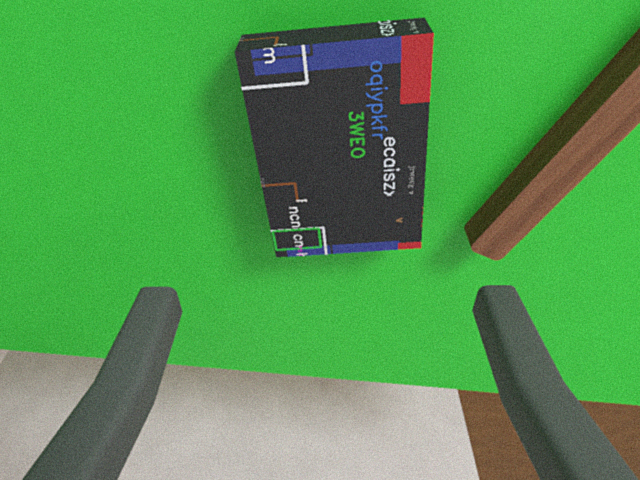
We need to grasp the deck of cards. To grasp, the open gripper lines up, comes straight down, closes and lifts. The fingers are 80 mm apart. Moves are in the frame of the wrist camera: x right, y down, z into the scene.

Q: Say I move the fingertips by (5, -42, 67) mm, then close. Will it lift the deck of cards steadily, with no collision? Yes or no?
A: No

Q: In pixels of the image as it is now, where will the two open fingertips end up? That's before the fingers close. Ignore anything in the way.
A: (239, 177) and (433, 176)

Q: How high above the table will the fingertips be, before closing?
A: 26 mm
